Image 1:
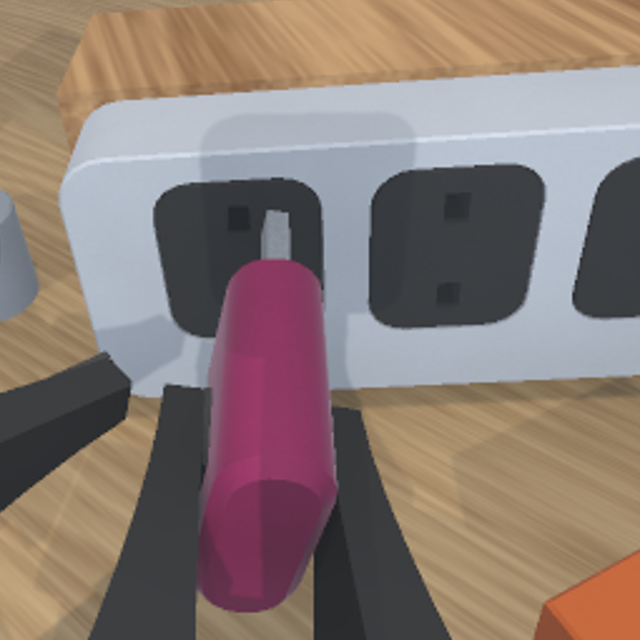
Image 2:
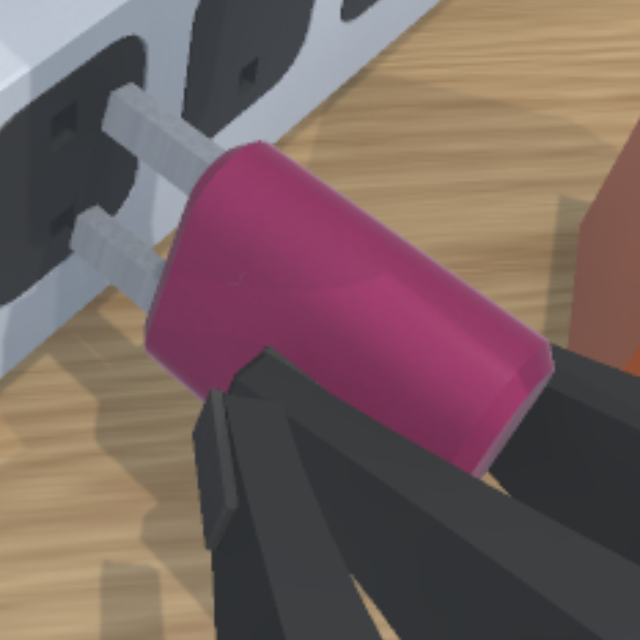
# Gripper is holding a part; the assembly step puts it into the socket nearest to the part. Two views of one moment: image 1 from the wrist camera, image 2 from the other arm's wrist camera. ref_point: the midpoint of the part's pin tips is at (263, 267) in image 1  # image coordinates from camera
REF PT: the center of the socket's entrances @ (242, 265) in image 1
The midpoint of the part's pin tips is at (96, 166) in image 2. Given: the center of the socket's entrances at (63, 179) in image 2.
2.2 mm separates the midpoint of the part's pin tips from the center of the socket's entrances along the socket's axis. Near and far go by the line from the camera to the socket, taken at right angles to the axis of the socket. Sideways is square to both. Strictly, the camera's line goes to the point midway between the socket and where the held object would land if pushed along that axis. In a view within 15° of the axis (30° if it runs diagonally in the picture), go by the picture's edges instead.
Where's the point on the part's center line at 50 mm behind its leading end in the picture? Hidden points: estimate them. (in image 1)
(259, 482)

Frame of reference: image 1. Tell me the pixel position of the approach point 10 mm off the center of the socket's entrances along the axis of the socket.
(241, 298)

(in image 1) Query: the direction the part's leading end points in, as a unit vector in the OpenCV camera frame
[0.03, -0.60, 0.80]

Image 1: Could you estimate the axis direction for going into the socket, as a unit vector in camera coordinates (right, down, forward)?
[0.01, -0.60, 0.80]

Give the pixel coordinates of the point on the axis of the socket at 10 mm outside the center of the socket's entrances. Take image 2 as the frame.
(116, 221)

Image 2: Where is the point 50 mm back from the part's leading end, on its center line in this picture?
(399, 406)

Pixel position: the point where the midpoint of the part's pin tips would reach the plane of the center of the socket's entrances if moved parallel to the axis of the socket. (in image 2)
(85, 157)

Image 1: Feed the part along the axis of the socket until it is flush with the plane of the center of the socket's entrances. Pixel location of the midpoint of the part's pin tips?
(263, 260)

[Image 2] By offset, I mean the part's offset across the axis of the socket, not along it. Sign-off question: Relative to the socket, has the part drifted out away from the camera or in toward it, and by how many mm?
Out away from the camera, 1.3 mm

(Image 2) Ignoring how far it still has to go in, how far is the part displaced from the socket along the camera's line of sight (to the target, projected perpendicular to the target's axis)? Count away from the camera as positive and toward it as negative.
+1.3 mm

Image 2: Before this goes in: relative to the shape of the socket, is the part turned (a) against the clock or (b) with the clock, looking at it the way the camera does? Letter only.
b

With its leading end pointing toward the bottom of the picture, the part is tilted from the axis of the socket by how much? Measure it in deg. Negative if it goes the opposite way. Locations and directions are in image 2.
-1

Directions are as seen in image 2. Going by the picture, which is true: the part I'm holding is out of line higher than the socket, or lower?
higher

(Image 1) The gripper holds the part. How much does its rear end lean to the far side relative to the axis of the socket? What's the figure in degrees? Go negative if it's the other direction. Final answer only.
0
